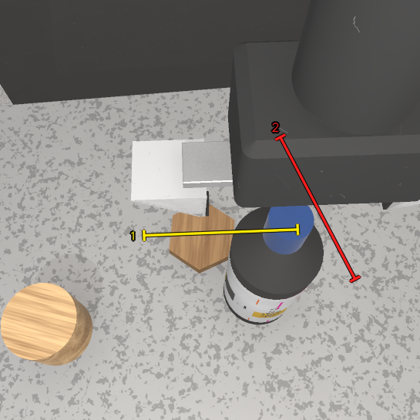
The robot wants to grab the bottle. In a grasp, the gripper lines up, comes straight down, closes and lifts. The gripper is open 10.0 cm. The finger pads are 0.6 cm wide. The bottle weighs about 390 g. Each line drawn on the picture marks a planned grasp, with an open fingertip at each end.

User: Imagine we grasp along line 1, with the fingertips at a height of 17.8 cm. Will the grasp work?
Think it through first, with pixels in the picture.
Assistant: Open fingertips: (144, 235) and (297, 229)
Way in: a finger hits the bottle at (305, 214).
Answer: No
